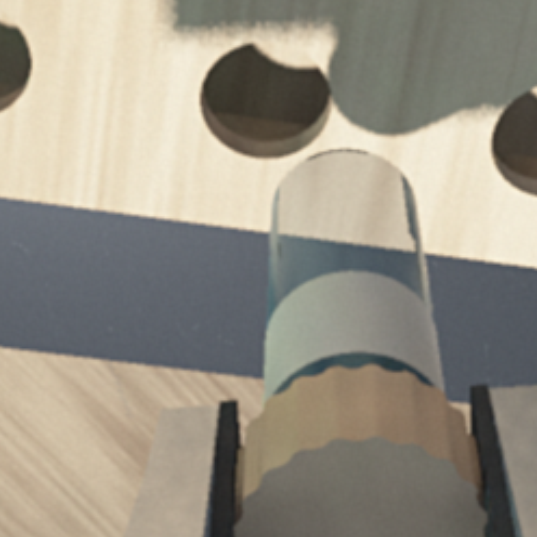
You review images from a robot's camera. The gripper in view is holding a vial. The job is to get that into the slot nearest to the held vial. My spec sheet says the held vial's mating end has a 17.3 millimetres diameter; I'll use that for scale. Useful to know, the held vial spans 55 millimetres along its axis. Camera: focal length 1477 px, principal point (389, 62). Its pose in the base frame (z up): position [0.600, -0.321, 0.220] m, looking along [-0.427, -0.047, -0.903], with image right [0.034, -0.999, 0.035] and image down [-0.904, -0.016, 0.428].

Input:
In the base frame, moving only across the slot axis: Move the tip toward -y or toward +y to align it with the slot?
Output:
+y

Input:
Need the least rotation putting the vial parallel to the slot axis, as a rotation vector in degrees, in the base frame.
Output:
[-1, -1, 0]

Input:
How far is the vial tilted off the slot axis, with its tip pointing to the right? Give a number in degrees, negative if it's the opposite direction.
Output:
-1

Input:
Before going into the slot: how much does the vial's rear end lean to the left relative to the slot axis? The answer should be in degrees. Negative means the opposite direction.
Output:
-1

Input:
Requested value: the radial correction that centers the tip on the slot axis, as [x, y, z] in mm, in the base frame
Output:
[-0.1, 10.3, 0.0]

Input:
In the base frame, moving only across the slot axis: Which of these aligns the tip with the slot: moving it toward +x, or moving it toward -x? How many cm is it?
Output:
-x, 0.01 cm

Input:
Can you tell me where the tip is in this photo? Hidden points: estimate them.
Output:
(344, 209)

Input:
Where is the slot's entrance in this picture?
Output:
(265, 101)

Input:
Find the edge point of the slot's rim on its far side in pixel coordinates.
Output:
(264, 159)

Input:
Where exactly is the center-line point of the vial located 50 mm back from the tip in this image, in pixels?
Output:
(359, 501)

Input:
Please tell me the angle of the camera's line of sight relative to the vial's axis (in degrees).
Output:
31 degrees

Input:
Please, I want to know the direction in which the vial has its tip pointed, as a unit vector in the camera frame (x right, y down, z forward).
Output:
[-0.05, -0.42, 0.91]

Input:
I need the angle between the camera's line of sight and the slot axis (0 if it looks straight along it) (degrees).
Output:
27 degrees

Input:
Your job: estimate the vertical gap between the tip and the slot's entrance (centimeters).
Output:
2.79 cm

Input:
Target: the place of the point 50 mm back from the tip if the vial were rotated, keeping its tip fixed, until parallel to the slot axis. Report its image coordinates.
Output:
(348, 505)

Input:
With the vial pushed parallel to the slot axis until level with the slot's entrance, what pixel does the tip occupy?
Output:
(342, 101)
